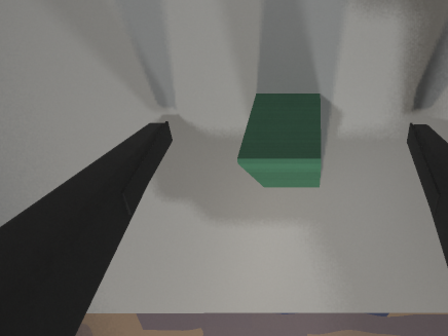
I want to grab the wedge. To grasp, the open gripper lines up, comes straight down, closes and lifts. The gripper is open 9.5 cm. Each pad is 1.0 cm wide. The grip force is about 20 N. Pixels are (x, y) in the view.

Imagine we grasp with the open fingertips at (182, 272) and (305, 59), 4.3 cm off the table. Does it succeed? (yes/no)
no
